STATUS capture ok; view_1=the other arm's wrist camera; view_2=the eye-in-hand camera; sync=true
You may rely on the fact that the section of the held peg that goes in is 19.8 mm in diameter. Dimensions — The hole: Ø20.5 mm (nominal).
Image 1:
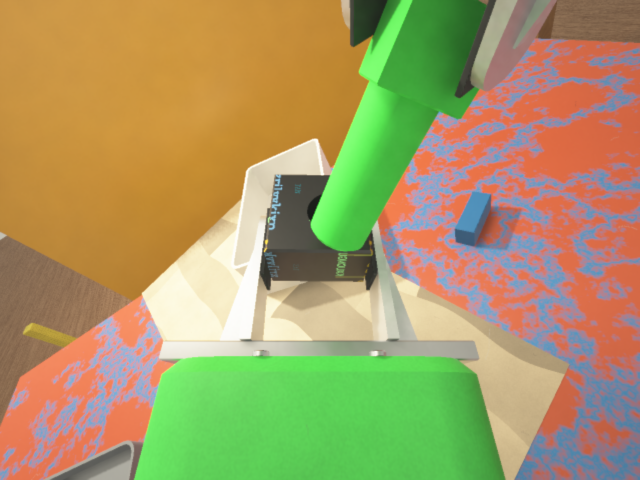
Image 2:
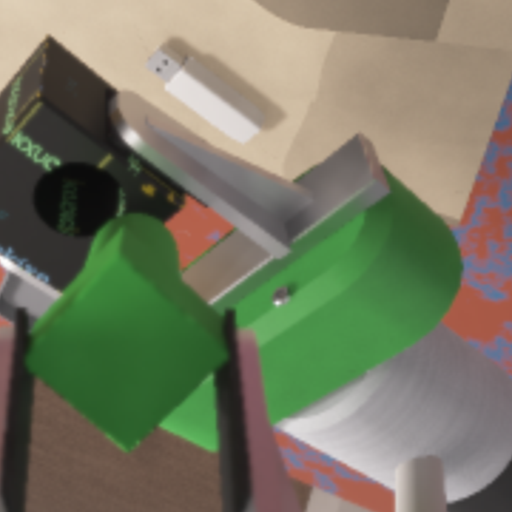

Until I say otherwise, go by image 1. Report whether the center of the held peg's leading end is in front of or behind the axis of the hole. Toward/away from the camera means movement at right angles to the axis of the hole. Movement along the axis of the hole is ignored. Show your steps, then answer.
Image 1: leading end at [335, 236], hole at [332, 211]
Image 2: leading end at [135, 255], hole at [78, 201]
Let g be the gap along the axis, d the offset away from image 1's camera, and s the offset to the right in image 1
s ≈ 2.2 mm
In image 1 it looks -8.9 mm out along the axis: 0.64 g + 0.77 d - 0.01 s = -8.9
In image 2 it looks 10.9 mm out along the axis: 0.6 g - 0.52 d - 0.6 s = 10.9
Solving: g = 6.0 mm, d = -16.5 mm
Final answer: In front
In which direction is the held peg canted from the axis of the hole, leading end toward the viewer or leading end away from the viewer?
Toward
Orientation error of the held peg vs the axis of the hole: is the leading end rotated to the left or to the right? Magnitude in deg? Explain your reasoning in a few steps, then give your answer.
Leading end at [335, 236]
50 mm back along its center line: [408, 87]
If it were straight, that would be at [349, 100]
The difference has a component of 64.9 px to the right
At about 4.34 px/mm, that's 64.9 / 4.34 = 15.0 mm
Its rear end leans asin(15.0 / 50) = 17° that way, so its leading end points to the left
Final answer: Left, 17°
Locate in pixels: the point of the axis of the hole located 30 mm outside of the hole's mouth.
[336, 150]
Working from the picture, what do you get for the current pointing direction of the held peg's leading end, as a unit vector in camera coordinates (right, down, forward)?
[-0.34, 0.77, 0.54]
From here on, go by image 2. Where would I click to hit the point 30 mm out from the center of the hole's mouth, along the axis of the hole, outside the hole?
[71, 294]
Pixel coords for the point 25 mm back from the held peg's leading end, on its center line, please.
[132, 283]
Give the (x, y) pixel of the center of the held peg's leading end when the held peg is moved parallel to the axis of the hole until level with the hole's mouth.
[135, 238]
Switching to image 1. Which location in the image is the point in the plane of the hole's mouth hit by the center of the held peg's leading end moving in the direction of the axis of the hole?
[334, 245]
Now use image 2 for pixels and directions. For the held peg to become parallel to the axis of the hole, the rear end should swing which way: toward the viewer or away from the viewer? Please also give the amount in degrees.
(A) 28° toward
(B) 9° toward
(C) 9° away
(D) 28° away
D
